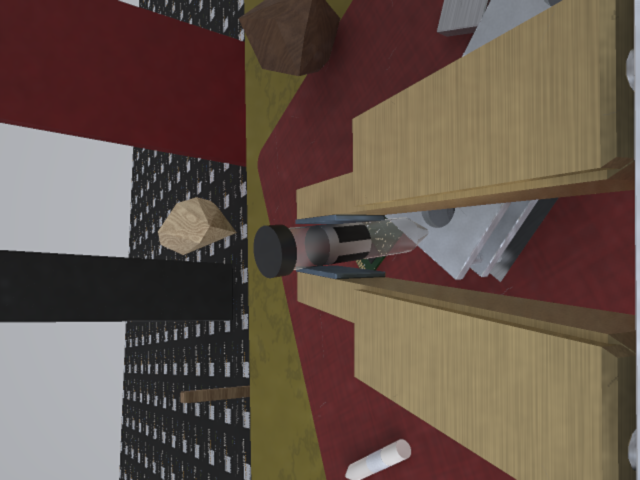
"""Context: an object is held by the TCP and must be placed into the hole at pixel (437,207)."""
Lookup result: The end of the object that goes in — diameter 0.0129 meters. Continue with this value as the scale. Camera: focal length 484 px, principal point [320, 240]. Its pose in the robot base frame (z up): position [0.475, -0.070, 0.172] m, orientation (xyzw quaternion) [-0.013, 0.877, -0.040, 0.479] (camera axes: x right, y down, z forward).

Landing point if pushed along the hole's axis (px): [433, 232]
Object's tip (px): [425, 232]
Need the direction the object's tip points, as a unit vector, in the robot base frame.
[0.09, -0.17, -0.98]
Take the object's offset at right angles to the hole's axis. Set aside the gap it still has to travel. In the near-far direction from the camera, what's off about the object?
It's too far from the camera.
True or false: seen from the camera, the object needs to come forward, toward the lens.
True
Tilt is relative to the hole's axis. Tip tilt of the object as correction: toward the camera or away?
As correction, the tip should be tilted 1.7° away from the camera.
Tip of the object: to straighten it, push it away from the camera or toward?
Away
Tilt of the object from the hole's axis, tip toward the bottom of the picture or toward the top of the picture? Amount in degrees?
Up, 4.8°
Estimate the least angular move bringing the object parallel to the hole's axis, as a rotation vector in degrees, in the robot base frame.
[5, -2, 1]
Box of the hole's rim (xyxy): [421, 187, 455, 227]
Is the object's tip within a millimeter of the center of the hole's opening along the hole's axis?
No
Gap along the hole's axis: 5.5 mm
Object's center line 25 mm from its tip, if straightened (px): [380, 232]
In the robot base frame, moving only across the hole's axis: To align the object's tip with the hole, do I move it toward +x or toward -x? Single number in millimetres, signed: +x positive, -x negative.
-1.9
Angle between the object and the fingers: 72.5°
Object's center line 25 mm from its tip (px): [378, 238]
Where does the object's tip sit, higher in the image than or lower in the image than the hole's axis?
Lower
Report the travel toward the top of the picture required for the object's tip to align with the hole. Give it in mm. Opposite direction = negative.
+9.6
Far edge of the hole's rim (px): [421, 207]
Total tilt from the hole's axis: 5.1°
